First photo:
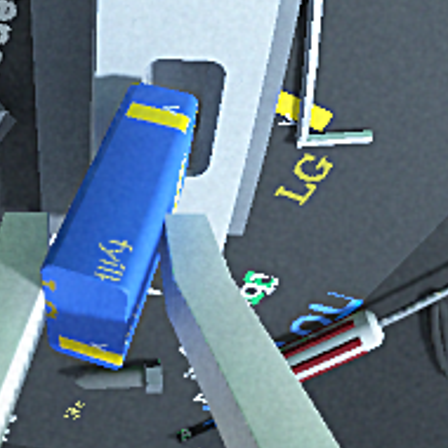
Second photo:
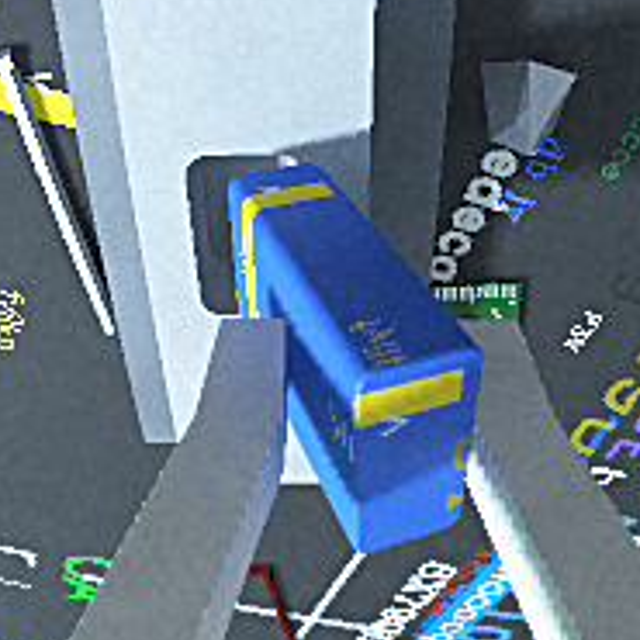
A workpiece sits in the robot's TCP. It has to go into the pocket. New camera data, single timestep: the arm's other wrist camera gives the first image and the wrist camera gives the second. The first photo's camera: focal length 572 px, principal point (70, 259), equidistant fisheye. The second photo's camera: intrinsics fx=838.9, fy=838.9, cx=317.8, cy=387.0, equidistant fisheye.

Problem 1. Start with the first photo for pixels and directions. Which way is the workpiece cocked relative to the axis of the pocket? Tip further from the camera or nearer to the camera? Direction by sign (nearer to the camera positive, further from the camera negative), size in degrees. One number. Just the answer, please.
0

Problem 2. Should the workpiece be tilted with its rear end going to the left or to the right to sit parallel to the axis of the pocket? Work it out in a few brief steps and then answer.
Tip at (158, 138)
50 mm back along its center line: (92, 303)
If it were straight, that would be at (187, 299)
The difference has a component of 96.0 px to the left
At about 5.25 px/mm, that's 96.0 / 5.25 = 18.3 mm
Its rear end leans asin(18.3 / 50) = 21° that way, so its tip points to the right
Answer: Right

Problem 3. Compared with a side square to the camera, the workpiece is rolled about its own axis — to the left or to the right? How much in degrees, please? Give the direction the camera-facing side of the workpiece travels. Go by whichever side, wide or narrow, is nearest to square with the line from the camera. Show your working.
Across its tip, its midline runs from (128, 131) to (188, 146)
Square to the camera, that would run from (129, 127) to (187, 150)
So it's rolled about 11° to the left
Answer: Left, 11°
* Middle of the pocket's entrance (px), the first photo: (179, 122)
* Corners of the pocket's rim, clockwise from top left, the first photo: (144, 58), (228, 61), (207, 177), (134, 176)
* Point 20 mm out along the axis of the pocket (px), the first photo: (191, 171)
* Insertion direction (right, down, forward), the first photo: [0.00, -0.74, 0.67]
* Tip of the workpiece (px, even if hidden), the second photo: (279, 251)
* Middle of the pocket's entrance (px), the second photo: (248, 240)
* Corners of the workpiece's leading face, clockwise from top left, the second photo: (229, 178), (319, 161), (322, 315), (242, 334)
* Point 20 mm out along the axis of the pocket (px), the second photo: (240, 313)
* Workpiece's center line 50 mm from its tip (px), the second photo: (400, 435)
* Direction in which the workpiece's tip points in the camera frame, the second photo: [-0.35, -0.60, 0.72]
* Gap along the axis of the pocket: 5.3 mm
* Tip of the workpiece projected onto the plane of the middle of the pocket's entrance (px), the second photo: (280, 233)
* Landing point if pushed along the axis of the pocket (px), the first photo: (155, 126)

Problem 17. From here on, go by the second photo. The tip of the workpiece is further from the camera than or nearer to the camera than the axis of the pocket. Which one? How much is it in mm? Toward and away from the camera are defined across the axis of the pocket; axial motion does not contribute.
Nearer, 2.1 mm

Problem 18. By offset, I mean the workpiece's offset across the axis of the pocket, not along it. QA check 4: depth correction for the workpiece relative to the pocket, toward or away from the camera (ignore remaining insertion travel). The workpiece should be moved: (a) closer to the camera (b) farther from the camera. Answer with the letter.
b
